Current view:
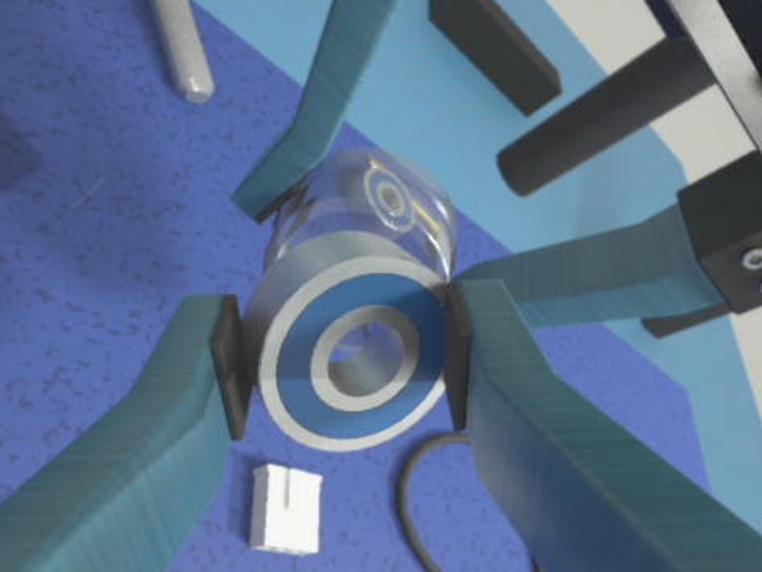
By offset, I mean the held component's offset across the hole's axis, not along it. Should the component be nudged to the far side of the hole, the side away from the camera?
Yes
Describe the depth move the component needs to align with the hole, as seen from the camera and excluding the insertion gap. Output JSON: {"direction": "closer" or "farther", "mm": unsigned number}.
{"direction": "farther", "mm": 9.7}
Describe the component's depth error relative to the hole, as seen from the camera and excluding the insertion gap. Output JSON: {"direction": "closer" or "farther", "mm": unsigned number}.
{"direction": "closer", "mm": 9.7}
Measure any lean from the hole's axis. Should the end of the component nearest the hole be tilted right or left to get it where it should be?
right
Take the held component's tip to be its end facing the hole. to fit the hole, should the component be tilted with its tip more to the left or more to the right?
right
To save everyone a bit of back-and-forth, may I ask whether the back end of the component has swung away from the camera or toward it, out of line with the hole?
Toward
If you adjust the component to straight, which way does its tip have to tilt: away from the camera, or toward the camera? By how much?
Toward the camera, 18 degrees
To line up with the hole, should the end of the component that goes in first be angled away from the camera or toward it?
toward
